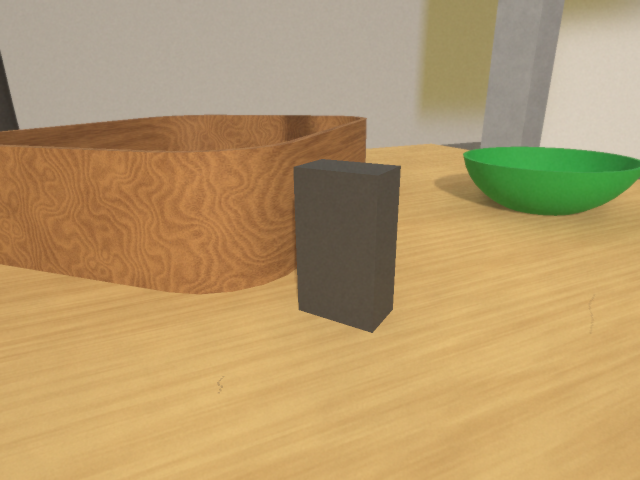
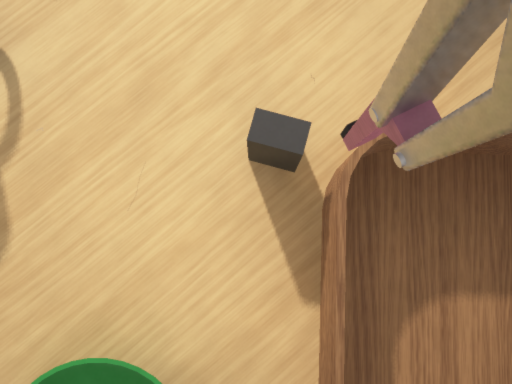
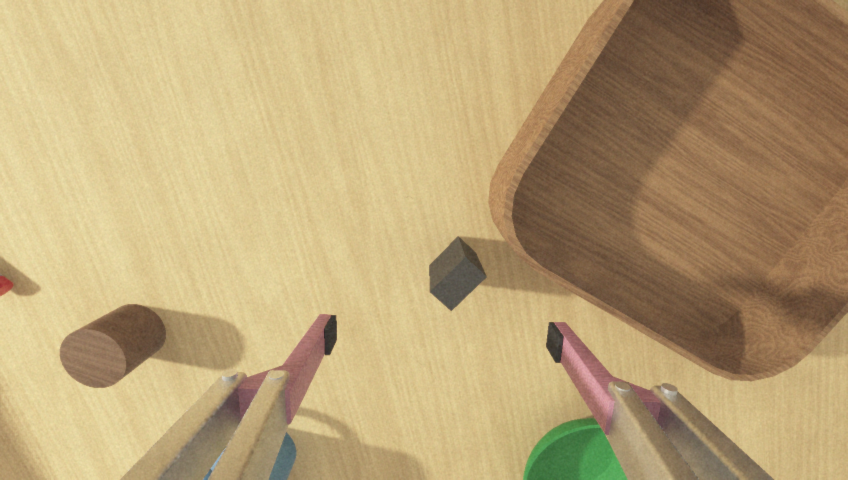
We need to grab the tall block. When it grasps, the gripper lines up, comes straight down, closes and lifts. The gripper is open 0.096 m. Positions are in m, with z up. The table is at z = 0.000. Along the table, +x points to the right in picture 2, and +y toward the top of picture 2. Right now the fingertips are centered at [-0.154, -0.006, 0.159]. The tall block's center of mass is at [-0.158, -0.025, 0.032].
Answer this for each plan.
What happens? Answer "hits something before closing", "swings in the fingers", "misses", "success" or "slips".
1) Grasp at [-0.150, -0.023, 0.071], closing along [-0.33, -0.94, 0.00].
misses
